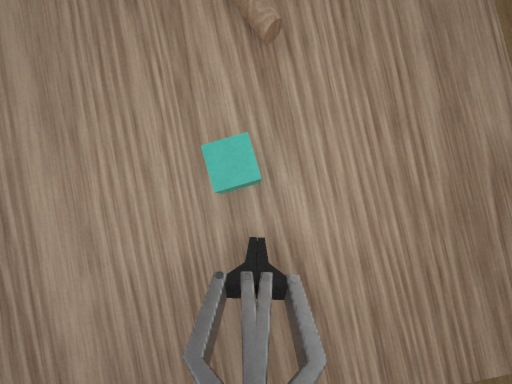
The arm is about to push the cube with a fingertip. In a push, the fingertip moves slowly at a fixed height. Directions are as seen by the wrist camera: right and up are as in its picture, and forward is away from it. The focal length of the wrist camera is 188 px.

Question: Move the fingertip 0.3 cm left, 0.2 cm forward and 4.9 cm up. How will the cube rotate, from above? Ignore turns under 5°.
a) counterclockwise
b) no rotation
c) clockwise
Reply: a

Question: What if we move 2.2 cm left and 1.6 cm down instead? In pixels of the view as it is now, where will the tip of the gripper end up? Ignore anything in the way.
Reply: [225, 267]

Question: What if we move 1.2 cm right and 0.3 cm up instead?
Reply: [273, 240]

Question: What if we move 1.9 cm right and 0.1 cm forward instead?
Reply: [283, 244]

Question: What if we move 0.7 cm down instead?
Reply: [256, 255]
